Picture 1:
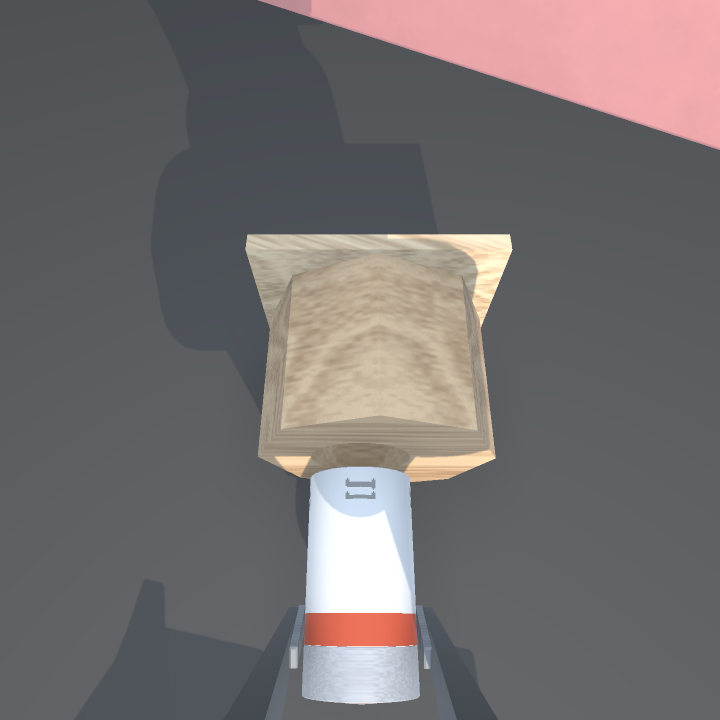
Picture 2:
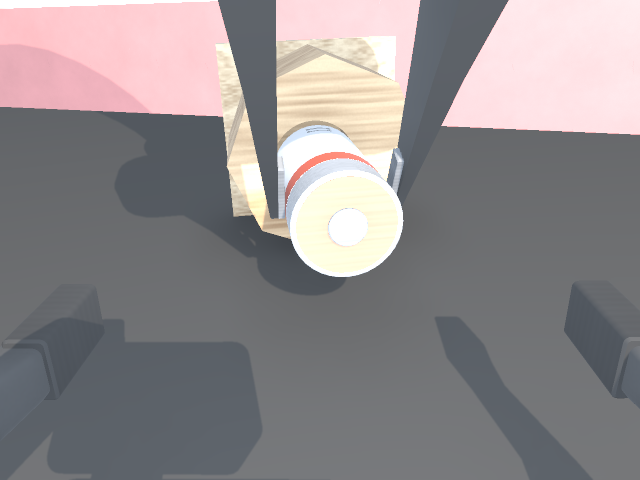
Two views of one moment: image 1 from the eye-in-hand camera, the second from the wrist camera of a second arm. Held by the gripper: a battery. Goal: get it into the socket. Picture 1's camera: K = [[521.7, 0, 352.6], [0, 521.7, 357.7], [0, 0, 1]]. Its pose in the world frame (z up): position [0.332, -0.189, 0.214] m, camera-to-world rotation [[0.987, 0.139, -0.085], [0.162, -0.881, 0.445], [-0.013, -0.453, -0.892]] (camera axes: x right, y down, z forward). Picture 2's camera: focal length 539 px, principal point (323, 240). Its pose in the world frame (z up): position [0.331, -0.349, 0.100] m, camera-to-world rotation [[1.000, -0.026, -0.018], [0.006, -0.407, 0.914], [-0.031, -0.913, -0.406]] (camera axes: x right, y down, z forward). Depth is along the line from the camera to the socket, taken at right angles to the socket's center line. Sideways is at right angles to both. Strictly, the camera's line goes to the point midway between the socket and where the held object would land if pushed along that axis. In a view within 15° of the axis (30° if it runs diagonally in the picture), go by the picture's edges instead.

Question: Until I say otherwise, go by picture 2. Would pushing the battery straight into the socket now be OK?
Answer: Yes. It's lined up and straight, so slide it straight in.
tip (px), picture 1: (360, 478)
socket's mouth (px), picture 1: (360, 458)
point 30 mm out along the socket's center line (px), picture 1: (360, 551)
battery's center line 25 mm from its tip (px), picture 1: (360, 558)
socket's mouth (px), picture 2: (314, 162)
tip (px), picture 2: (317, 167)
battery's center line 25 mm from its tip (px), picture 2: (327, 187)
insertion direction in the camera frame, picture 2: [-0.15, -0.40, 0.91]
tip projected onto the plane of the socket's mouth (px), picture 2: (314, 162)
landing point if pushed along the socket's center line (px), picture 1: (360, 458)

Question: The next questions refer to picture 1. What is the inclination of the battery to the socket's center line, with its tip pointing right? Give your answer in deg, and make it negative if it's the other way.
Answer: 0
